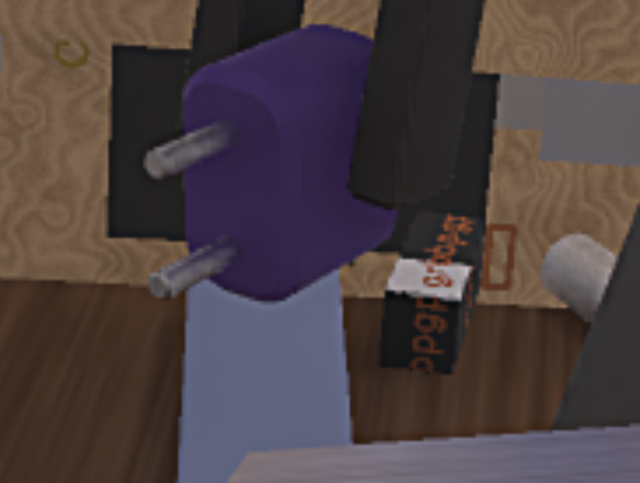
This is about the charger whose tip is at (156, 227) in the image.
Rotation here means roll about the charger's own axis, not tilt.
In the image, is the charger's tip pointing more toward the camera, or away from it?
Toward
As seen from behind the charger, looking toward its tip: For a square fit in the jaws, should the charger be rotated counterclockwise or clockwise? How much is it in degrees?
4.6° counterclockwise
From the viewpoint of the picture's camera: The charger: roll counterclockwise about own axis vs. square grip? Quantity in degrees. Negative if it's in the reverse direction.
4.6
